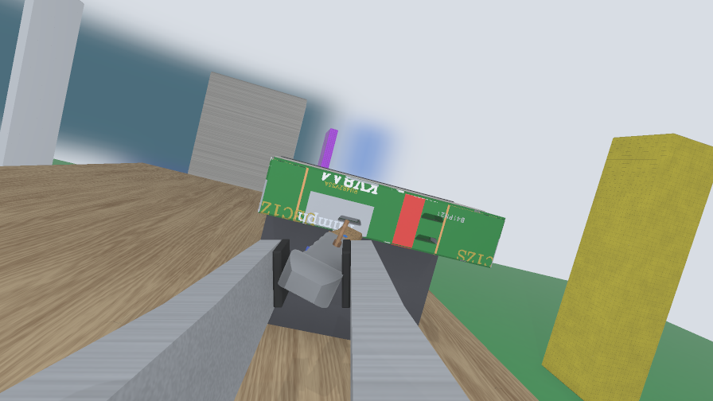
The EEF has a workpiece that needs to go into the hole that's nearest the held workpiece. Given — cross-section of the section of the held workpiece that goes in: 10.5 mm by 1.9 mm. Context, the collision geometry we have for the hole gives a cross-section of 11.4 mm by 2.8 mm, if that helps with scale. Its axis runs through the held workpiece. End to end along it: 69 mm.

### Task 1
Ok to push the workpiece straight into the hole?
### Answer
No. Swing the workpiece's back end 17° right, pivoting on its leading end. Turn it 10° counterclockwise, as seen from its back end. Move the workpiece 0.5 mm right and 2.3 mm toward the top of the picture. Then guide it straight in.

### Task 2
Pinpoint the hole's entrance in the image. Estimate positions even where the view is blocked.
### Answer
(350, 220)

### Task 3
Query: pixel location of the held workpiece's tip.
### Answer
(352, 230)

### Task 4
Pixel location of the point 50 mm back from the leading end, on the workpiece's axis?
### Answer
(322, 264)

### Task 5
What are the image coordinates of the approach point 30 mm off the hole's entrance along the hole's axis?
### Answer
(358, 232)

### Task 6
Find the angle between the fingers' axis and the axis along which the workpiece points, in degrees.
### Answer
11°

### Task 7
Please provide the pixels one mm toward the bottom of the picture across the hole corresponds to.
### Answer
2.1

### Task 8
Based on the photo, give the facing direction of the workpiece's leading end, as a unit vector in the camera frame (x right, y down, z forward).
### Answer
[0.18, -0.12, 0.98]

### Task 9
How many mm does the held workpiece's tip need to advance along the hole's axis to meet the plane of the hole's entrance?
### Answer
Unclear when looking along the axis: about 5 to 23 mm. A look from the side would help.

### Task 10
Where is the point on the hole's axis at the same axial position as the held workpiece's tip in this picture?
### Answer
(353, 225)

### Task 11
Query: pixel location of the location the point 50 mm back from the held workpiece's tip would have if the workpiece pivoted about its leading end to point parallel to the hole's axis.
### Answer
(372, 262)

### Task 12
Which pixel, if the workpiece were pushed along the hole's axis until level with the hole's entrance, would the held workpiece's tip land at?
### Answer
(349, 225)
